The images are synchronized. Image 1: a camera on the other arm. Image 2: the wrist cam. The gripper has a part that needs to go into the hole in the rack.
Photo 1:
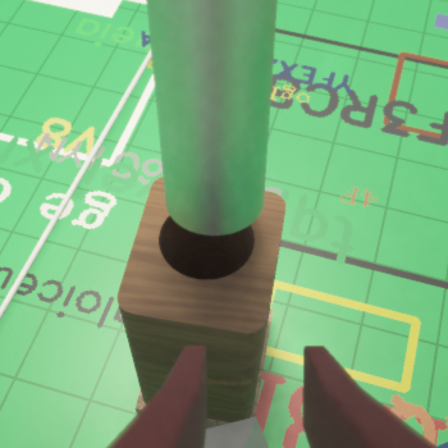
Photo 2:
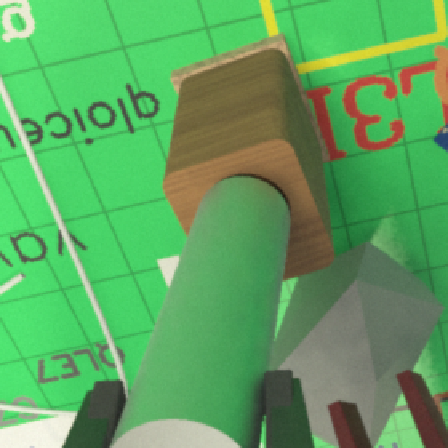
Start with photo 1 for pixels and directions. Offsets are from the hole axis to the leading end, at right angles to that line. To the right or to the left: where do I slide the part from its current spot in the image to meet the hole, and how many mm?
To the left, 2.2 mm

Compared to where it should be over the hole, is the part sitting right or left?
right

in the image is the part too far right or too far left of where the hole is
too far right

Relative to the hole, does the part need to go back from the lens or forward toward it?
Forward toward the lens, 4.4 mm.

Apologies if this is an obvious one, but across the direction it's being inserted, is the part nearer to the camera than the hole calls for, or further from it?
further

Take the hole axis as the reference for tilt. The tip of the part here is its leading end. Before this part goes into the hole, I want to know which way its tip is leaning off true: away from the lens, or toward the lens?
Toward the lens

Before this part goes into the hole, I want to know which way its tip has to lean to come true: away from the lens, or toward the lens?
Away from the lens

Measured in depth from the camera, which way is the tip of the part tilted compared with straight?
Toward the camera
